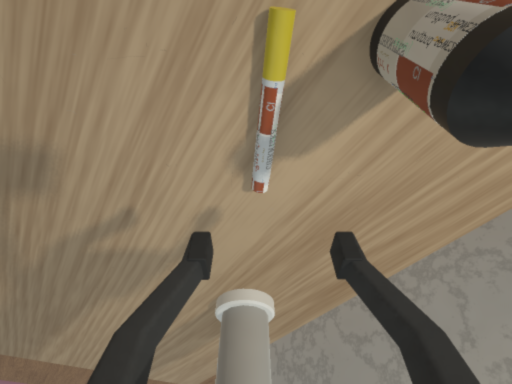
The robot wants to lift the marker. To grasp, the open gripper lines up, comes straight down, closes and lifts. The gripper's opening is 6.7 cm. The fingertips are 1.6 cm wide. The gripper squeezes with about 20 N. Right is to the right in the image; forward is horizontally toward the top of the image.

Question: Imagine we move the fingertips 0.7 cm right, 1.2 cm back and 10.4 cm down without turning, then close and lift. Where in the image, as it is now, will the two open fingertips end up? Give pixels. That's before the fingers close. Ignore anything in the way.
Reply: (236, 158) and (311, 158)

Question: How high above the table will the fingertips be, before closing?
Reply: 0.3 cm

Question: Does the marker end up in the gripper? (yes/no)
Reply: yes

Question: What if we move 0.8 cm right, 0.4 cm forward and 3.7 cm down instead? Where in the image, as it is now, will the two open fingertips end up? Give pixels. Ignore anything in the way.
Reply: (231, 194) and (333, 194)

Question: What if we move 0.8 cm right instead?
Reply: (226, 242) and (346, 241)
